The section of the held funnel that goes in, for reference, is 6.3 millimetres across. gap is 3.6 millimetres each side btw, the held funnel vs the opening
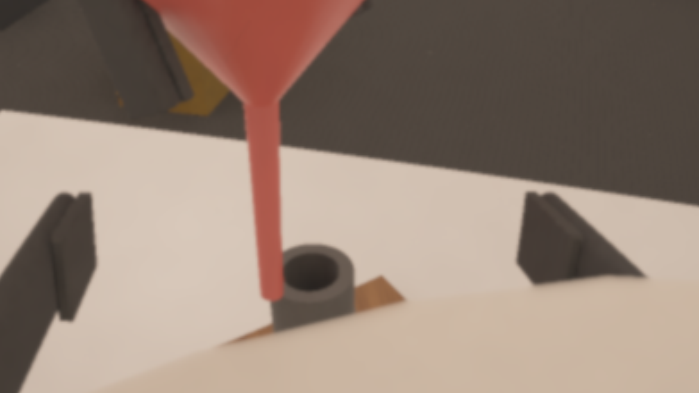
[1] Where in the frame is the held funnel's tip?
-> (271, 293)
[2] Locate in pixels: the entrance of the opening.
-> (310, 271)
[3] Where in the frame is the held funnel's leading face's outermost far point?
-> (271, 285)
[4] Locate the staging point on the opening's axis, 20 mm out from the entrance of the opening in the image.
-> (306, 202)
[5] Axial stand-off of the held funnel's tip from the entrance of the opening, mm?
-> 2.9 mm
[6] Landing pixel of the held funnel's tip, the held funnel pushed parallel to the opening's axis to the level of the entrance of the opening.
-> (272, 302)
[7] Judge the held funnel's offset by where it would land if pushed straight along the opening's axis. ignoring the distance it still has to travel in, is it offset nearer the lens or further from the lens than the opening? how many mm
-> nearer the lens, 9.1 mm
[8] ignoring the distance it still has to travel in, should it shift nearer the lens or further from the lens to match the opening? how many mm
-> further from the lens, 9.1 mm
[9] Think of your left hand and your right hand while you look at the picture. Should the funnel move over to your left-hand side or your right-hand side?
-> It should move over to the right-hand side.
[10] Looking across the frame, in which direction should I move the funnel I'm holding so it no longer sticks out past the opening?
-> To the right.
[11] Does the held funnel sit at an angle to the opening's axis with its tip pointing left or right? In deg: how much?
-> Left, 2.4 degrees
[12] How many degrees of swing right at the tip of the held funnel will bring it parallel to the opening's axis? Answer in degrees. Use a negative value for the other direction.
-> 2.4
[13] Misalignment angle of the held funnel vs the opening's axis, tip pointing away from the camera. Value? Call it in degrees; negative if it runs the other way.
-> 0.4
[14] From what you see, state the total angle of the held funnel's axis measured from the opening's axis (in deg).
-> 2.5 degrees
